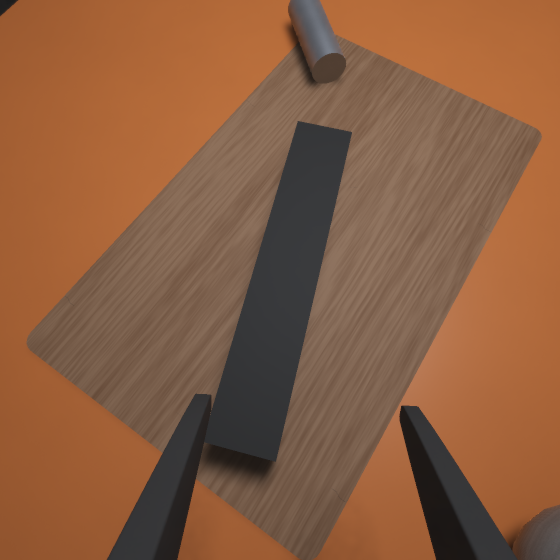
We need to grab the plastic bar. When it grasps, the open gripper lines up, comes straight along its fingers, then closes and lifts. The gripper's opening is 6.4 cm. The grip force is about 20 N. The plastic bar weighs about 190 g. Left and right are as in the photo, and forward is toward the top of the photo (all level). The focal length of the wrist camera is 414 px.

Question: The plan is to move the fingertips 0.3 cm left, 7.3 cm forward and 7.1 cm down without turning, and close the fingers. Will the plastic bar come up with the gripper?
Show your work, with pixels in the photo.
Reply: Open fingertips: (231, 279) and (344, 286)
Their height above the table: 2.9 cm
Way in: clear.
The fingers overlap it by 0.1 cm from their tips.
They meet a corner or a slope.
That's too steep for friction to hold.
Answer: No.

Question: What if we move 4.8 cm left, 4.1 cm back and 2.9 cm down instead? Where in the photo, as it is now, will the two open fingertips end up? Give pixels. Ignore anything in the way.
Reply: (84, 523) and (258, 533)

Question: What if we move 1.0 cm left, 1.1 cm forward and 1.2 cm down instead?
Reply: (191, 372) and (361, 382)

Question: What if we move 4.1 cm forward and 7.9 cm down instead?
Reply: (236, 338) and (351, 344)

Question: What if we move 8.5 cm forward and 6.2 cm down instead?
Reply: (236, 254) and (351, 261)

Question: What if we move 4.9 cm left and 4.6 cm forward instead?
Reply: (91, 273) and (259, 282)

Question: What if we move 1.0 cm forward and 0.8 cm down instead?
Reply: (216, 373) and (390, 383)

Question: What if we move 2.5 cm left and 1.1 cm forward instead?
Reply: (141, 368) and (324, 378)
